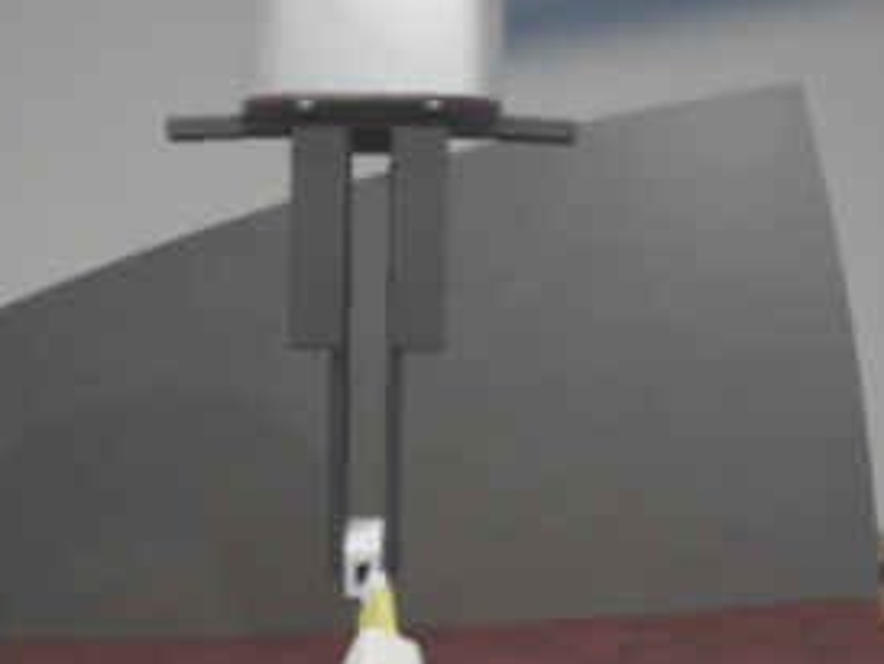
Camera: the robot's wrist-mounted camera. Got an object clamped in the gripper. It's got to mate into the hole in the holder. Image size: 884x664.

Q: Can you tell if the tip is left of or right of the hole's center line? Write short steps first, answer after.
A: Tip at [372, 582], hole at [362, 574]
Gap along the axis ≈ 9.2 mm
Pushed straight in, it lands at [373, 569]
Its miss has a component of 10.5 px right
Scale that way ≈ 3.74 px/mm
Offset = 10.5 / 3.74 = 2.8 mm
Answer: Right
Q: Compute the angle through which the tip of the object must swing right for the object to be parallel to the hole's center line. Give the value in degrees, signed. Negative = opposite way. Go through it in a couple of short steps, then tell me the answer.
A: Tip at [372, 582]
30 mm back along its center line: [376, 631]
If it were straight, that would be at [368, 631]
The difference has a component of 8.2 px right
At about 4.44 px/mm, that's 8.2 / 4.44 = 1.8 mm
Its tail end leans asin(1.8 / 30) = 3° that way, so its tip points left
Answer: 3
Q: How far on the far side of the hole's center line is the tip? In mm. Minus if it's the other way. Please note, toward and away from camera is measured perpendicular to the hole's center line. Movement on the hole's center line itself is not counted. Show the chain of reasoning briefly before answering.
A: Tip at [372, 582], hole at [362, 574]
Gap along the axis ≈ 9.2 mm
Pushed straight in, it lands at [373, 569]
Its miss has a component of 5.9 px towards the camera
Scale that way ≈ 3.49 px/mm
Offset = 5.9 / 3.49 = 1.7 mm
Answer: -1.7
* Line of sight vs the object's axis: 22 degrees
